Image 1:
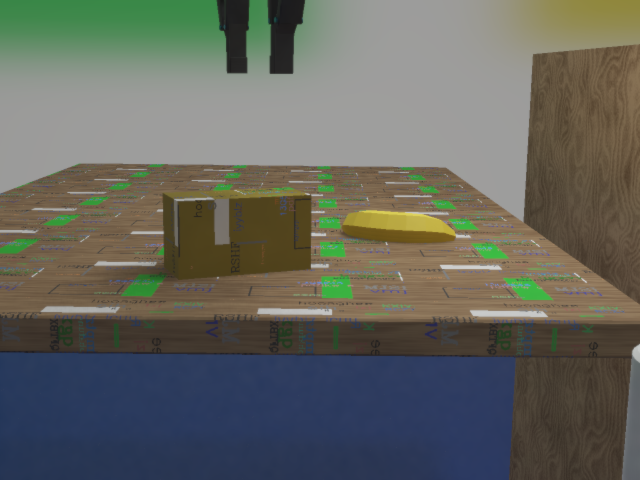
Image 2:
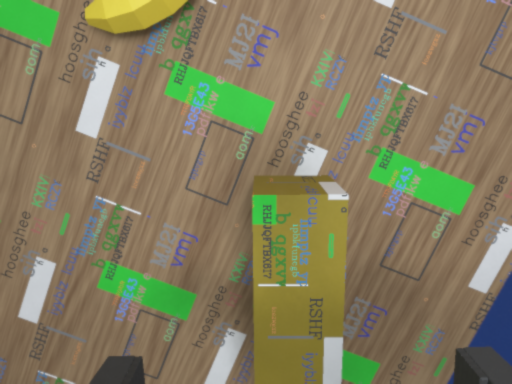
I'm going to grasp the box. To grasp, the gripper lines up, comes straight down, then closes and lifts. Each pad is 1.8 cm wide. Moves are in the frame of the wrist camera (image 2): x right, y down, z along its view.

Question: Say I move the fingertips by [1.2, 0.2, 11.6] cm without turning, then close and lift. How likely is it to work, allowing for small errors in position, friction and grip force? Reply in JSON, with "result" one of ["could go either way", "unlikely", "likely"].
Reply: {"result": "could go either way"}

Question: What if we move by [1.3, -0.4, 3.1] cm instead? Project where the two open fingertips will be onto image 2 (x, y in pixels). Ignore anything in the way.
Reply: [197, 335] and [449, 329]

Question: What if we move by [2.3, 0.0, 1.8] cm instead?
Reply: [216, 357] and [489, 350]

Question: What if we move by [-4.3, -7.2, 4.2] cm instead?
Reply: [76, 174] and [311, 167]
